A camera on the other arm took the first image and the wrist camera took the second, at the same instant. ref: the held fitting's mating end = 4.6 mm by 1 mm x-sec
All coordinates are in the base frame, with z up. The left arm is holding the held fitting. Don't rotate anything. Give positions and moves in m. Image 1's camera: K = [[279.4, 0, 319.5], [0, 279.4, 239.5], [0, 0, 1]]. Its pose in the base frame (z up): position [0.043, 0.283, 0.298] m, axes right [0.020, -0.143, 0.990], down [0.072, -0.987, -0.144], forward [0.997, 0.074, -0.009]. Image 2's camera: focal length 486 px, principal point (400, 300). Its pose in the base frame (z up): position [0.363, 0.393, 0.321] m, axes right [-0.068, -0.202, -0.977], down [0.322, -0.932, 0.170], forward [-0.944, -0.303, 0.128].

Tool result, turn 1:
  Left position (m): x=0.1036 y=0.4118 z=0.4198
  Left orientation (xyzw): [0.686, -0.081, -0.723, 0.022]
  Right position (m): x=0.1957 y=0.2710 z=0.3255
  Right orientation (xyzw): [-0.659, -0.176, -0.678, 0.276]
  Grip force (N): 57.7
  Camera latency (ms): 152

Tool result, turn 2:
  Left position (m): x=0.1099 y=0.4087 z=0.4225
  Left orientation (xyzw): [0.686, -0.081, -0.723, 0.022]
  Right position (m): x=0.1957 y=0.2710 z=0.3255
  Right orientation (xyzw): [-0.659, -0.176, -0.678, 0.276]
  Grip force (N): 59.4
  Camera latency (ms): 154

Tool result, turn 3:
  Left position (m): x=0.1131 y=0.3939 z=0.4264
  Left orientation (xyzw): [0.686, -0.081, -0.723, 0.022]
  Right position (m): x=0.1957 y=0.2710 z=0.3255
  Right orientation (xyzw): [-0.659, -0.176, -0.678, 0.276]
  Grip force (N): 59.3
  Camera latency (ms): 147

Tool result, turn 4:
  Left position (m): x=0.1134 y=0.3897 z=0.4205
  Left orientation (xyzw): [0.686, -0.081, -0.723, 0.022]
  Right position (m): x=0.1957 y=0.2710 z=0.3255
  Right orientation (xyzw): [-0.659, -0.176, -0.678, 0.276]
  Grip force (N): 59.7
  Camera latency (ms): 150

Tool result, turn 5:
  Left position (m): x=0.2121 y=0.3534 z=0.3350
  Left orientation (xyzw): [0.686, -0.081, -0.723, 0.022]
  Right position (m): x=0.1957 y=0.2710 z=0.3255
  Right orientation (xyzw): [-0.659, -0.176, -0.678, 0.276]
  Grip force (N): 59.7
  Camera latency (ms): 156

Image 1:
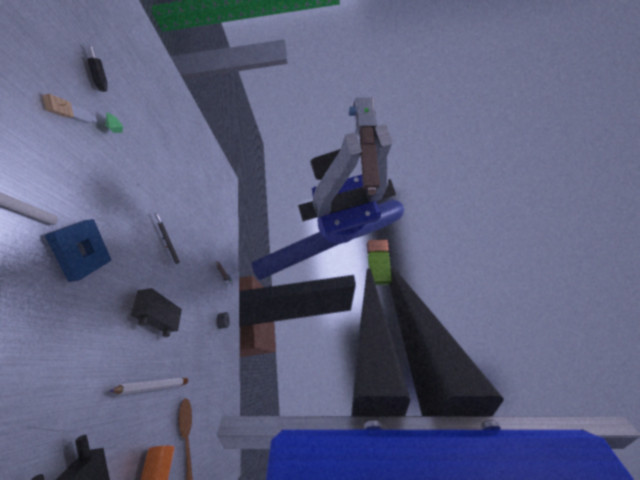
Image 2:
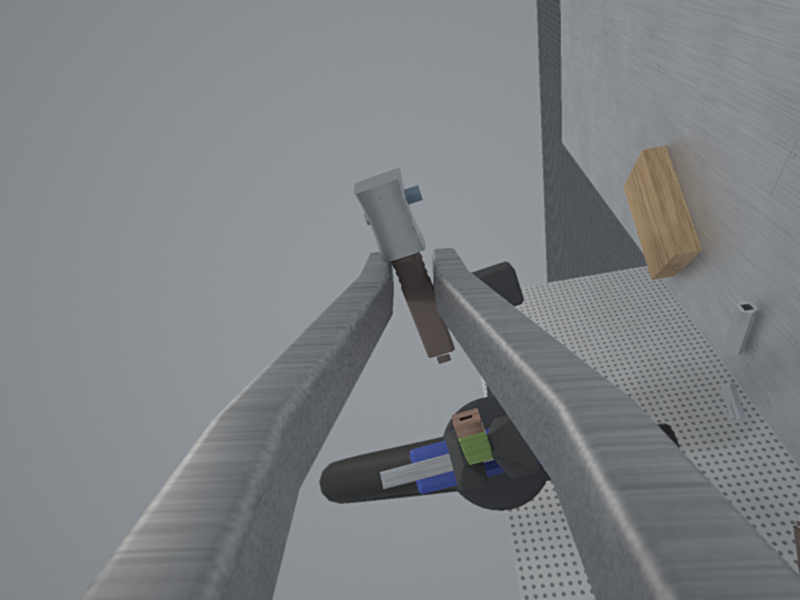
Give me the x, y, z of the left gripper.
x=0.2121 y=0.3534 z=0.3350
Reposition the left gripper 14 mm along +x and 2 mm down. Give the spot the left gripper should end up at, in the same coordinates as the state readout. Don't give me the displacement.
x=0.2261 y=0.3534 z=0.3330
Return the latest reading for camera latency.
156 ms
